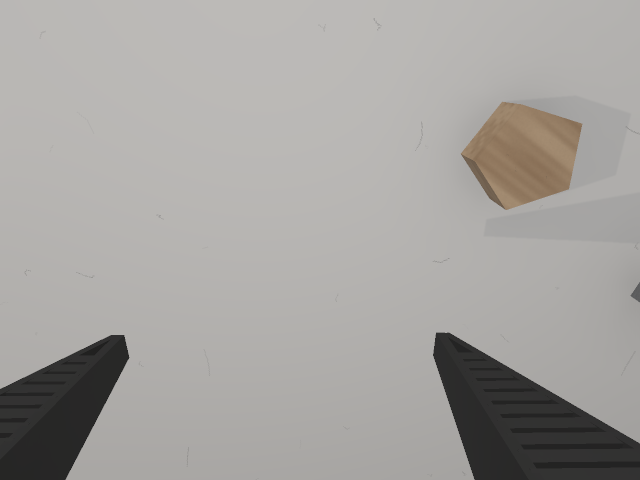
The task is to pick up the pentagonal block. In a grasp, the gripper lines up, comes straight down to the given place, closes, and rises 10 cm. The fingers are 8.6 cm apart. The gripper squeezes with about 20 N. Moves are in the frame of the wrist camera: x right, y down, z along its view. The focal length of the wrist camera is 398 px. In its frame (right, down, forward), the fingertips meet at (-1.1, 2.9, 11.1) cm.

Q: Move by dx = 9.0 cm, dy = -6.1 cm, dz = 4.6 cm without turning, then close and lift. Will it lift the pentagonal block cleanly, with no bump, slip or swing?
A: Yes
